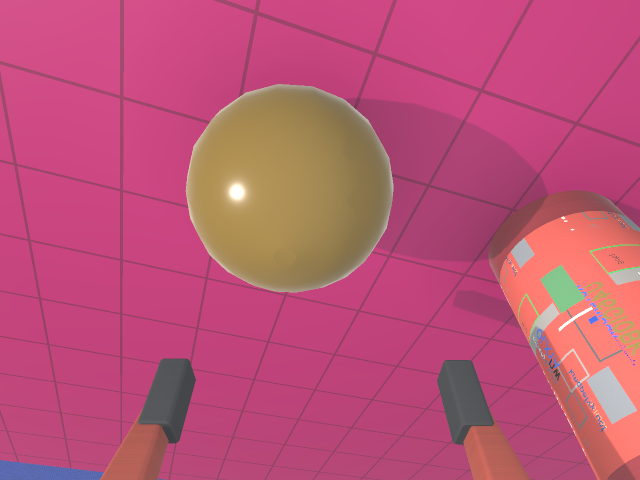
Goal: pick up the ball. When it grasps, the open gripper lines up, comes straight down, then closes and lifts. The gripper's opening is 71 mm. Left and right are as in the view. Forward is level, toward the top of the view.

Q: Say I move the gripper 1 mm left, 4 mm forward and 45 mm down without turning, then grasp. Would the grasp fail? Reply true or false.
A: true

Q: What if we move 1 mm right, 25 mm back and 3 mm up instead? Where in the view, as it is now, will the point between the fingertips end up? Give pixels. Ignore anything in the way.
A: [321, 424]

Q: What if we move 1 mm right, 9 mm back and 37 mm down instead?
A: [319, 297]

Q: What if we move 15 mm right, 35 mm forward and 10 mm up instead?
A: [386, 316]

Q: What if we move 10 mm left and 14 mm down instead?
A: [284, 332]
